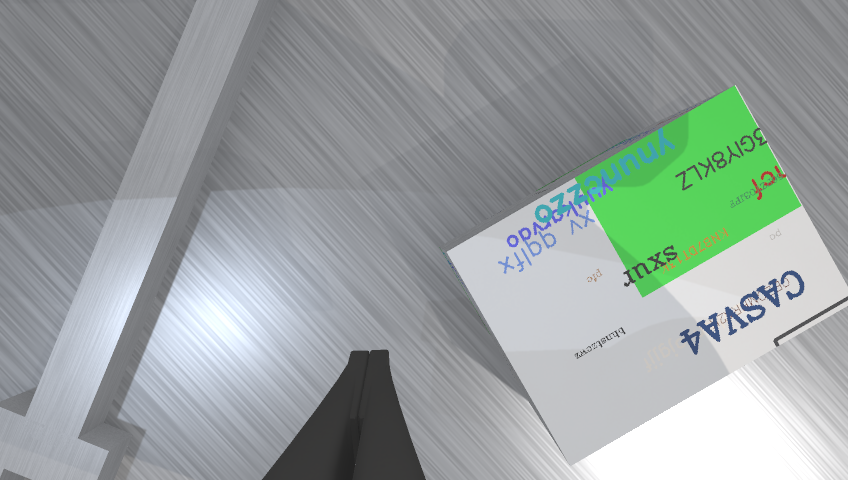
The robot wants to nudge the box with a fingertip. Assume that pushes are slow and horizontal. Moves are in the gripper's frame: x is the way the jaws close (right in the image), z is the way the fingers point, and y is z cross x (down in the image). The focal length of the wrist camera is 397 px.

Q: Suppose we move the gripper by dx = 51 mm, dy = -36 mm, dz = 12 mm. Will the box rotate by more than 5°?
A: Yes.
